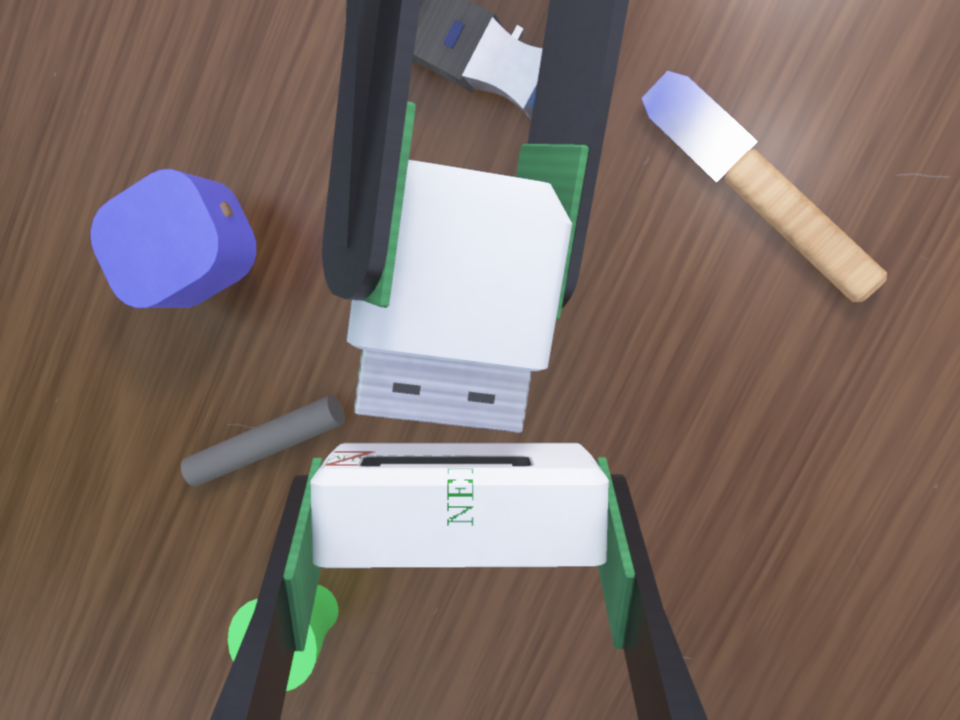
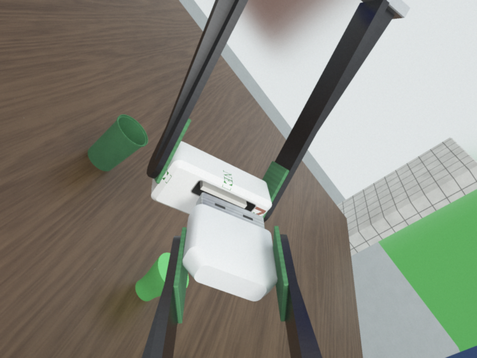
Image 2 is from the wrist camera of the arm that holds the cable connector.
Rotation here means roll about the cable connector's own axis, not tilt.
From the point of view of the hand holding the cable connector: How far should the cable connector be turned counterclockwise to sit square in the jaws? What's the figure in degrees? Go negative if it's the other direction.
27
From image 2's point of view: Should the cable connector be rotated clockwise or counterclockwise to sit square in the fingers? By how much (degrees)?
Counterclockwise, 27°
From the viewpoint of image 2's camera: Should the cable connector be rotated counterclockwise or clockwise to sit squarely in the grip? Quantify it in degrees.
Counterclockwise, 27°
